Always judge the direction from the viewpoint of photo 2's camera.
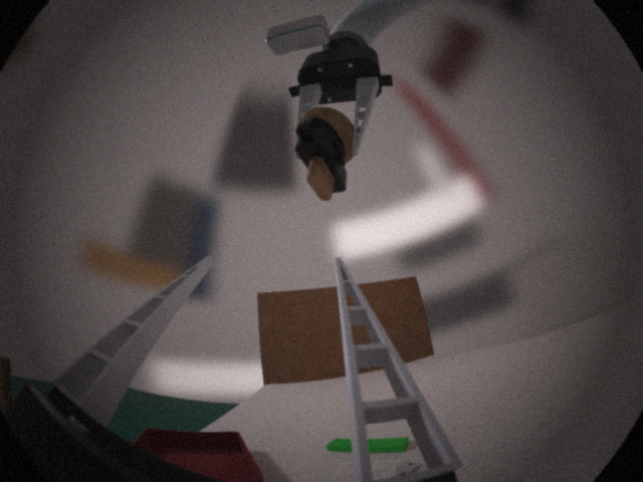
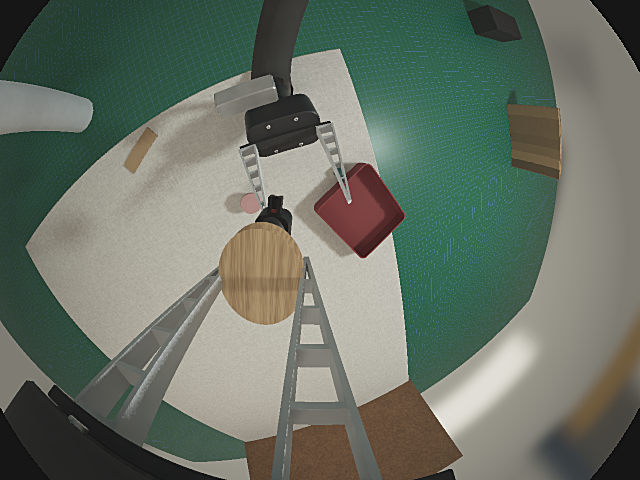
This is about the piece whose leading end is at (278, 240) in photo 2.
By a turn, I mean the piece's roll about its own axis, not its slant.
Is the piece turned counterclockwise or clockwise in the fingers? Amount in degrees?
clockwise, 8°
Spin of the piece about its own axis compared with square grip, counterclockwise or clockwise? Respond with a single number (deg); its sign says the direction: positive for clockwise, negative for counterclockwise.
8
